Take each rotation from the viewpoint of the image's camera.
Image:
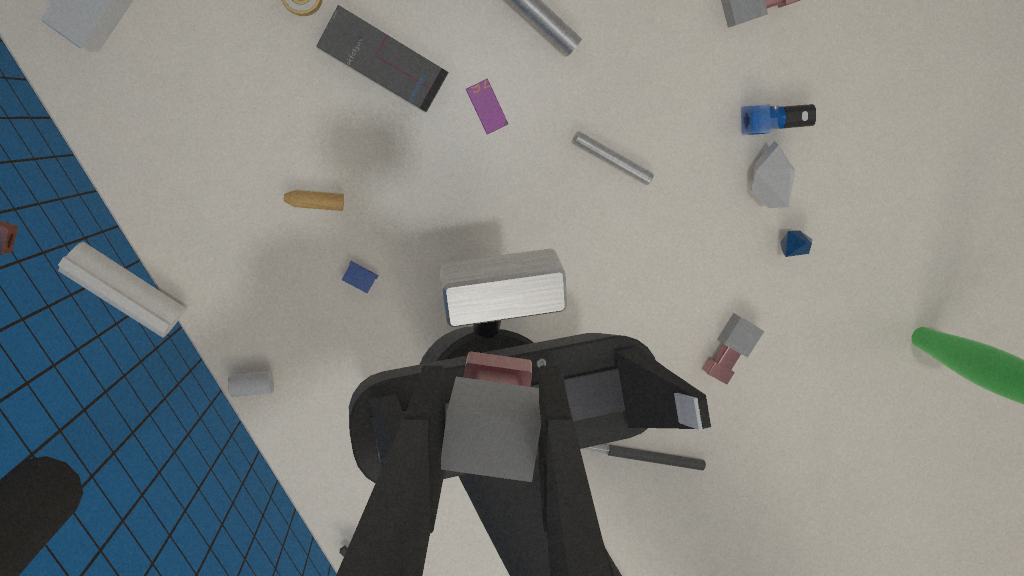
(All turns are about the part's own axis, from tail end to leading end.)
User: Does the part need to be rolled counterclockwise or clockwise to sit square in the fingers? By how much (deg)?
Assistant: 8.2° counterclockwise
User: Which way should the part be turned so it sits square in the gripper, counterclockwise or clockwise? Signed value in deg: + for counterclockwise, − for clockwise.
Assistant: 8.2
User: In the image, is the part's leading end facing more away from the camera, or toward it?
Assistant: away
